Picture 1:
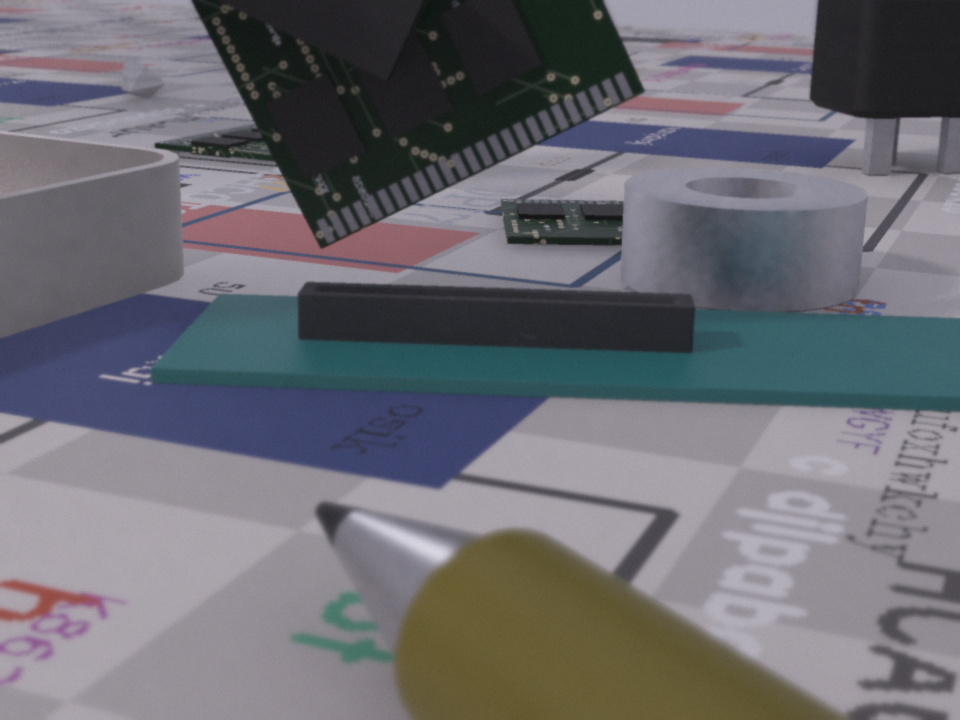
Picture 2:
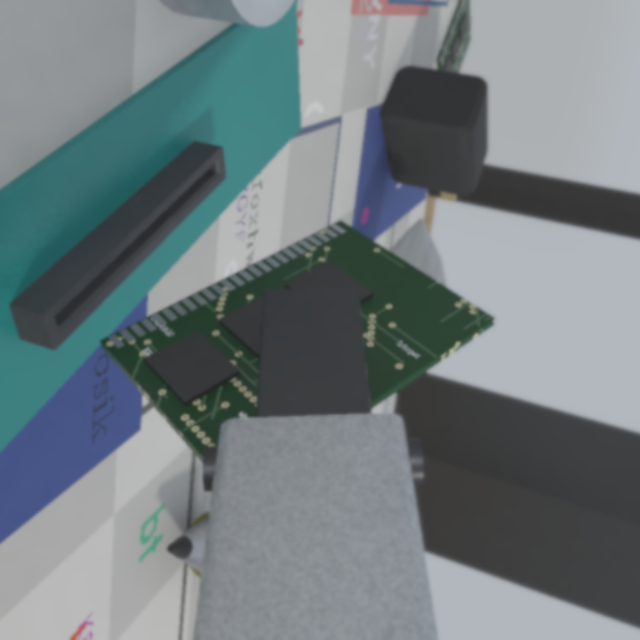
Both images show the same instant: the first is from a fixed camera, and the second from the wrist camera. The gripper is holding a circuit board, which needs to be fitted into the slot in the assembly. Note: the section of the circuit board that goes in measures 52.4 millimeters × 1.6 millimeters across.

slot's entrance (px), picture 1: (496, 294)
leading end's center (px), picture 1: (480, 171)
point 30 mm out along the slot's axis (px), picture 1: (500, 92)
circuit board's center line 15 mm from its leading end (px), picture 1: (433, 77)
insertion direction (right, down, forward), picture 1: [-0.02, 0.96, 0.29]
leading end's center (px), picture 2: (231, 277)
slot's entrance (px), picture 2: (149, 235)
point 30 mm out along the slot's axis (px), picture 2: (291, 271)
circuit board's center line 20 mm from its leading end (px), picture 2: (298, 332)
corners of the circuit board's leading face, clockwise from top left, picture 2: (102, 338), (337, 220), (337, 227), (104, 345)
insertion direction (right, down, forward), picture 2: [-0.93, -0.21, 0.32]
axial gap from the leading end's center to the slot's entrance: 18.9 mm
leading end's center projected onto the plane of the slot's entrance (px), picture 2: (144, 254)
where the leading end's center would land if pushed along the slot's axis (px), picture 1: (477, 298)

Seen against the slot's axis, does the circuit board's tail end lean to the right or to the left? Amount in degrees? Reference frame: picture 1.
27.3° left

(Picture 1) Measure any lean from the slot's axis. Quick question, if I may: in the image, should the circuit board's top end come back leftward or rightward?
It should come back 27.3° rightward.

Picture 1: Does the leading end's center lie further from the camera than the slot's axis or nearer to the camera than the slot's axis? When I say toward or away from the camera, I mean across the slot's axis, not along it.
nearer

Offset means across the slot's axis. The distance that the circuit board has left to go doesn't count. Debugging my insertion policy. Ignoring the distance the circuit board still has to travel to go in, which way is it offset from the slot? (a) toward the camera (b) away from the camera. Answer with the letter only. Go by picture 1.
a

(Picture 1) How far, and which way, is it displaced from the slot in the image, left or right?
2.7 mm left

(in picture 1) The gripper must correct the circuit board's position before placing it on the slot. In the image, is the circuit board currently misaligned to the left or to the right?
To the left

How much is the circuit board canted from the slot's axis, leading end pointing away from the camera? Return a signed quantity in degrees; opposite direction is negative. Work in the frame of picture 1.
-3.1

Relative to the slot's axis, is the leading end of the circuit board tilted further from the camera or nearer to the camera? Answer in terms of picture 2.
further

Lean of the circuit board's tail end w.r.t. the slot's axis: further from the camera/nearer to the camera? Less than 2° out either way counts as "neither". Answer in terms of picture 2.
nearer

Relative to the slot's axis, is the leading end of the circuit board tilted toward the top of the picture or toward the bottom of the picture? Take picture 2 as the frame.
up

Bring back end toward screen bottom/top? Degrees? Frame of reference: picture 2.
Toward screen top, 17.0°
